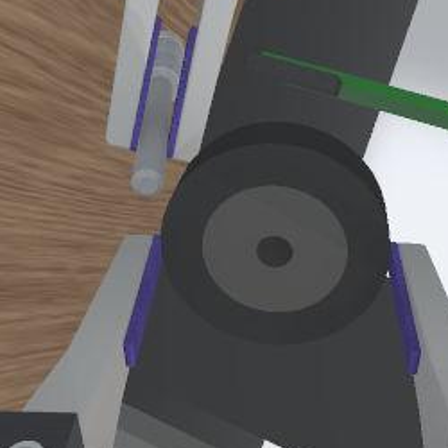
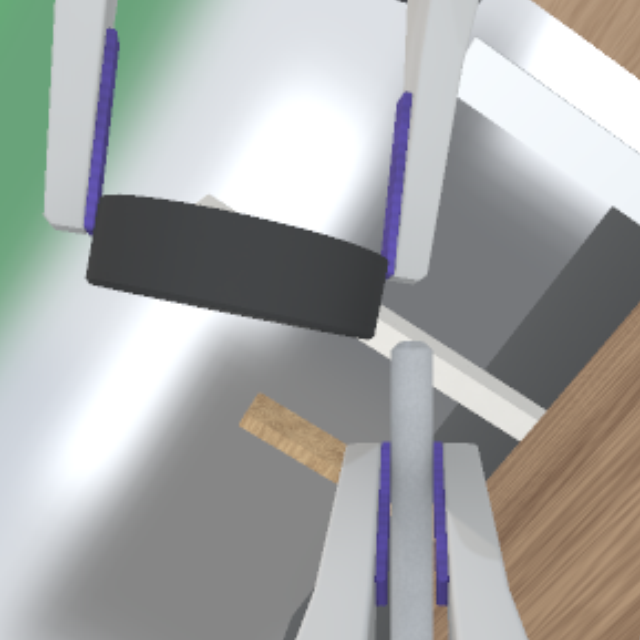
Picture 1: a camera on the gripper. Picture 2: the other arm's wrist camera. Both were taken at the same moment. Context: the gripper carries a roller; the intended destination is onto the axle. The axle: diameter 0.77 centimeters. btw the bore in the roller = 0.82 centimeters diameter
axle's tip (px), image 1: (147, 185)
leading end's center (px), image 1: (279, 221)
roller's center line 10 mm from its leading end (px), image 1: (276, 241)
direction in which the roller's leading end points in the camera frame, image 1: [0.07, -0.45, 0.89]
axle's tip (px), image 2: (411, 342)
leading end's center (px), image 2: (234, 313)
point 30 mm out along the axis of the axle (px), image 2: (411, 179)
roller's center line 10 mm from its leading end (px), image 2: (244, 259)
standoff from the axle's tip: 5.3 mm
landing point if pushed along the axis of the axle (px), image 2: (234, 342)
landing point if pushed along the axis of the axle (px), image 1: (277, 209)
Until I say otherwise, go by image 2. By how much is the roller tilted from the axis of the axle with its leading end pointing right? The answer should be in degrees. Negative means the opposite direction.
-10.6
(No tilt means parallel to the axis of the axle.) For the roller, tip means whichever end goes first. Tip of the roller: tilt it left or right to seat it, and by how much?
Right by 10.6°
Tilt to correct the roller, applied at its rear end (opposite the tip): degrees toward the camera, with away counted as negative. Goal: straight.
-5.2°
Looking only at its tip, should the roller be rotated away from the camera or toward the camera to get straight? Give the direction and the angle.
Toward the camera, 5.2°
